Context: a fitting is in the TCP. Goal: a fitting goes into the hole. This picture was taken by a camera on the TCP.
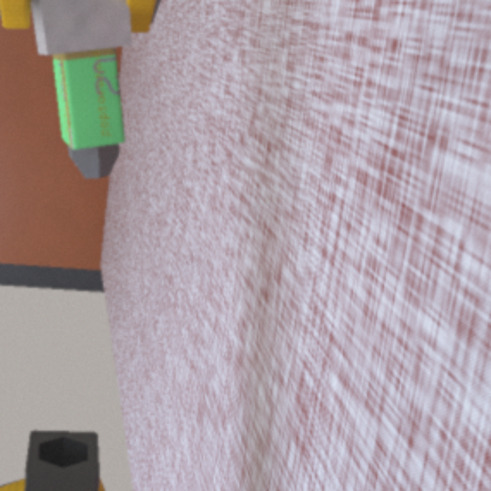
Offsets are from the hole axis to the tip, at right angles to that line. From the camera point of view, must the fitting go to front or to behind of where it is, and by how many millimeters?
To front, 4 mm

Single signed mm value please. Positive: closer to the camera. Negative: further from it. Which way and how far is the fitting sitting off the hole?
-4

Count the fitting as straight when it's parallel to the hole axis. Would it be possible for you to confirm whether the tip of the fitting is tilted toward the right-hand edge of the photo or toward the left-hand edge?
It is tilted toward the right-hand edge.

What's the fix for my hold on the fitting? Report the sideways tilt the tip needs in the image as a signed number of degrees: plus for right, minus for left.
-8°

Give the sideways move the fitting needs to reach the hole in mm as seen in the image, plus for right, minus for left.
-5 mm

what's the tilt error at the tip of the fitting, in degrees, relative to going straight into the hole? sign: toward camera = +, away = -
-3°

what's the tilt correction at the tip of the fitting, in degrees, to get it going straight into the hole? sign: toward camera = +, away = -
+3°
